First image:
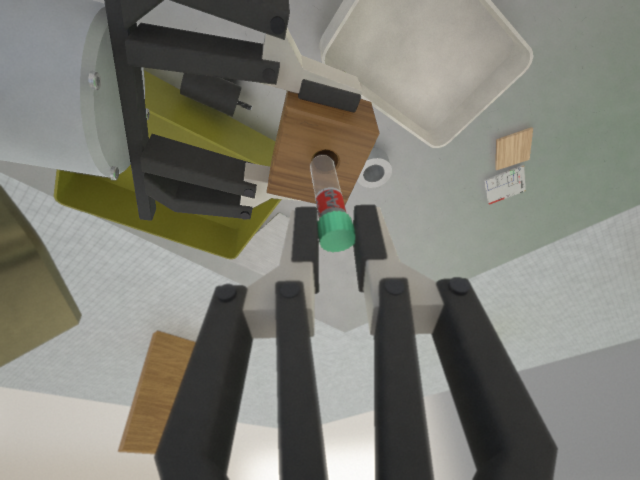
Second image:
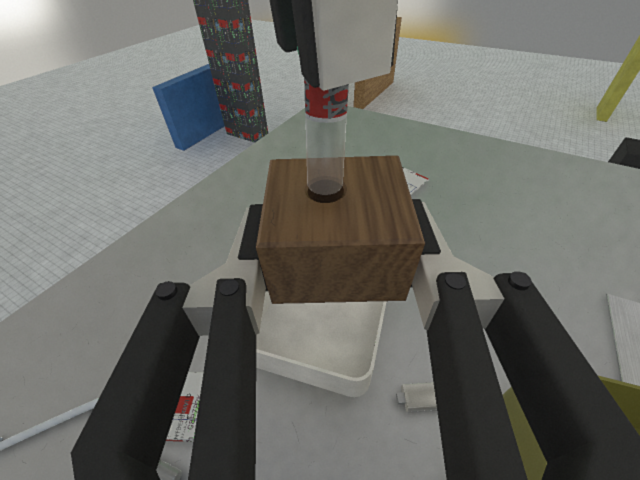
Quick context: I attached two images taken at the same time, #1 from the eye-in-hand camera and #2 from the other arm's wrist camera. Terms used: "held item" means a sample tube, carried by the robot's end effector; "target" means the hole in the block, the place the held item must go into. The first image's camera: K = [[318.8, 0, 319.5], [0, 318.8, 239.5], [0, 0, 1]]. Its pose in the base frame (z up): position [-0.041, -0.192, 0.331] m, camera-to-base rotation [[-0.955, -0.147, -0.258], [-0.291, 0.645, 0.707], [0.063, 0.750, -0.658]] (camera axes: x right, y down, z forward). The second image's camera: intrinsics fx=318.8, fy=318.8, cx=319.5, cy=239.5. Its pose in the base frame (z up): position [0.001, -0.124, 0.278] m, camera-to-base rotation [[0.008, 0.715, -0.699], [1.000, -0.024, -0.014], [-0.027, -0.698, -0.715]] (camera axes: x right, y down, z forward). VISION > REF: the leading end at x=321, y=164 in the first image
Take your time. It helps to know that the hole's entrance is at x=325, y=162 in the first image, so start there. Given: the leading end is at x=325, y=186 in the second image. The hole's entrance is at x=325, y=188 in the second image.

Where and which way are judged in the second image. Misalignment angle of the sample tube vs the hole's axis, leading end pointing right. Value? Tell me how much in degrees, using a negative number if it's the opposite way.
-2
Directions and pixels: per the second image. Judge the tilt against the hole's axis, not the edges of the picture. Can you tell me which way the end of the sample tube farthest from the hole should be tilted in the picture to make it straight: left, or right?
Left
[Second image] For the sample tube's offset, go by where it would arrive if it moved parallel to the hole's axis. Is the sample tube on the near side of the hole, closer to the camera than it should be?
Yes
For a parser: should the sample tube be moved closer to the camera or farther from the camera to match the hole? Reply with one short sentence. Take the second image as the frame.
It should be moved farther from the camera.
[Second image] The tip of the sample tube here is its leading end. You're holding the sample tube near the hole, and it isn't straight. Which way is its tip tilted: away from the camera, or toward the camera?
toward
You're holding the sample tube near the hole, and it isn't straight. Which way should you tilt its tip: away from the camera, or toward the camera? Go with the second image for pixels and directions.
away
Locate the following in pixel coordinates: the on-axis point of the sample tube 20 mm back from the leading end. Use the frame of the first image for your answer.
x=329, y=200
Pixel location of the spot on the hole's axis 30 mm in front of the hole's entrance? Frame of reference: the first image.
x=327, y=213
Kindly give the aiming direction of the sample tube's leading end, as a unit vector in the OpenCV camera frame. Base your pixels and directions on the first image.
[-0.13, -0.78, 0.61]
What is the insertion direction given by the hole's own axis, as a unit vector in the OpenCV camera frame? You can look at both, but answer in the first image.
[-0.01, -0.74, 0.67]
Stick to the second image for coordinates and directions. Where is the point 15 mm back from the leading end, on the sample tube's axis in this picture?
x=325, y=131
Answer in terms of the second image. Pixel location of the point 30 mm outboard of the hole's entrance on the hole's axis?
x=323, y=74
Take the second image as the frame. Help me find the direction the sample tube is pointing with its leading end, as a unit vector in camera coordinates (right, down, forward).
[0.00, 0.75, 0.66]
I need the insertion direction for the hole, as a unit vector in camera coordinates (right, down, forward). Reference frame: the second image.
[0.03, 0.66, 0.75]
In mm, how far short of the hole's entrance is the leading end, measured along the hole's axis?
2.4 mm
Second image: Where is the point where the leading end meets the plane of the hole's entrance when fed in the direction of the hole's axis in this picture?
x=325, y=193
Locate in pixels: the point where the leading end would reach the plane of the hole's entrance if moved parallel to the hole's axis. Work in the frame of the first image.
x=321, y=160
